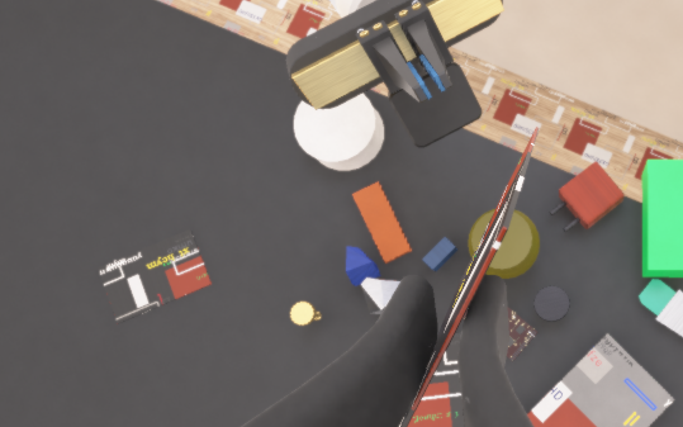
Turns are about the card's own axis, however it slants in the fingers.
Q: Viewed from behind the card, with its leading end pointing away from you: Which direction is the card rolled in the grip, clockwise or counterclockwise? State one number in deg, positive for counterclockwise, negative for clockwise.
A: -28
